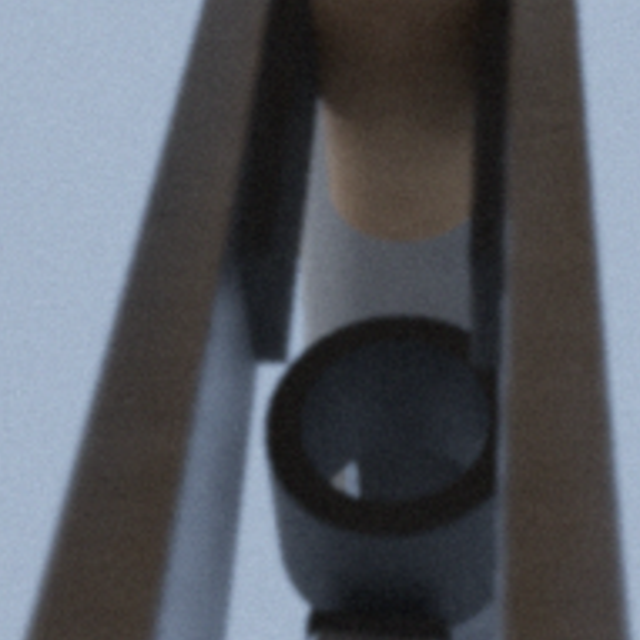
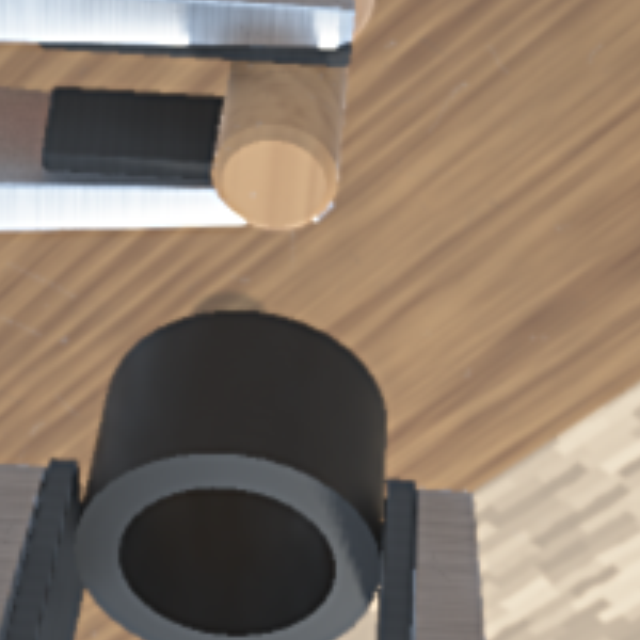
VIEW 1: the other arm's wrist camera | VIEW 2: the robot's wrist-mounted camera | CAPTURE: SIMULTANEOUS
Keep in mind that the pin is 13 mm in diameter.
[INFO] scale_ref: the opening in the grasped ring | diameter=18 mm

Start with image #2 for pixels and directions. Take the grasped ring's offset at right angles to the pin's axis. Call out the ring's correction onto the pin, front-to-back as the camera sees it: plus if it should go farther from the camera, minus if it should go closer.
-2.4 mm
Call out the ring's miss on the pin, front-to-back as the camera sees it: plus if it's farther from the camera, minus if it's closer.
+2.4 mm
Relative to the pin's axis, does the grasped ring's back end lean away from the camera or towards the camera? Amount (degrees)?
0°
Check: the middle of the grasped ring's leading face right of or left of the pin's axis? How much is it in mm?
right, 0.4 mm
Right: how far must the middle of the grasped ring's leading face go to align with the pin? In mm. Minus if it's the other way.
-0.4
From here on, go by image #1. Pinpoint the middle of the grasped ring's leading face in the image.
[395, 418]
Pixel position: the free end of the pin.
[407, 191]
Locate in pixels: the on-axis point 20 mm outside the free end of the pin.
[415, 339]
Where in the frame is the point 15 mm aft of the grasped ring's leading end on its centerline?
[401, 507]
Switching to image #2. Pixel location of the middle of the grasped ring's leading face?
[246, 417]
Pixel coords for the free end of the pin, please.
[273, 184]
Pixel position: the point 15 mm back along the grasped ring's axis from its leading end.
[230, 539]
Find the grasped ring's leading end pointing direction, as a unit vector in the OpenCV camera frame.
[0.08, -0.68, 0.73]
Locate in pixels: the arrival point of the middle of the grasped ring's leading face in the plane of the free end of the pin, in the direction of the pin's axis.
[274, 203]
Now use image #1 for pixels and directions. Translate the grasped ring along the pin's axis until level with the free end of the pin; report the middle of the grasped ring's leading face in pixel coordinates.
[379, 189]
